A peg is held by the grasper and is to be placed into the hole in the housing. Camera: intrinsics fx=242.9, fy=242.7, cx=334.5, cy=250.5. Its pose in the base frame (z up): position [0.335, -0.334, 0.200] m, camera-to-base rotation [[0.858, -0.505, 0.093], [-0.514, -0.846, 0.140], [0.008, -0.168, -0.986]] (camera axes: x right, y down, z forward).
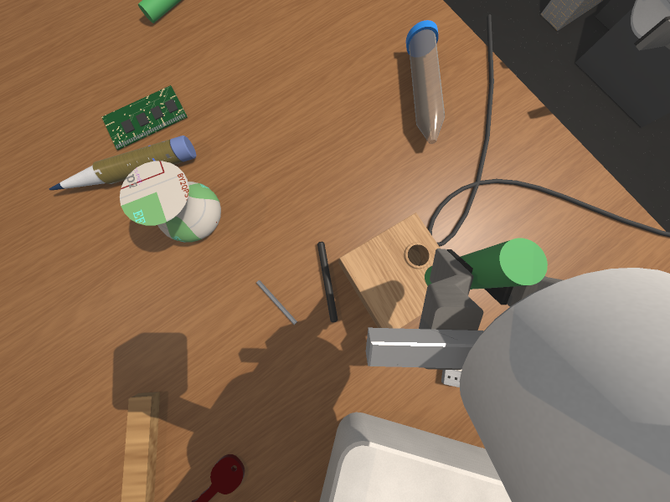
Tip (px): (437, 278)
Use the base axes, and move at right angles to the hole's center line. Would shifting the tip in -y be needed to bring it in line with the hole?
No
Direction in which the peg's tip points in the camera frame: [-0.02, 0.19, 0.98]
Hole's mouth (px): (418, 255)
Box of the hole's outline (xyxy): [407, 244, 429, 265]
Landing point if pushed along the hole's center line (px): (418, 280)
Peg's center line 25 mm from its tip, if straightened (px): (460, 274)
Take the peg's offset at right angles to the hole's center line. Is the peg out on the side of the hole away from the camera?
No
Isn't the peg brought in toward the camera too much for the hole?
Yes
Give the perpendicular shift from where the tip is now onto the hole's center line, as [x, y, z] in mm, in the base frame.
[10.1, 14.8, 0.0]
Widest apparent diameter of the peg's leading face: 28 px
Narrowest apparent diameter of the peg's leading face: 25 px
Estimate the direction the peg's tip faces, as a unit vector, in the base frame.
[-0.02, -0.02, -1.00]
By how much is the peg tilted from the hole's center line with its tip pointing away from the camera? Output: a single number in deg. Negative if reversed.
-1
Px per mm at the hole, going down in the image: 1.4
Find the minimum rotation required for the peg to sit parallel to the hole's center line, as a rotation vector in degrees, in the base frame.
[1, -1, 0]
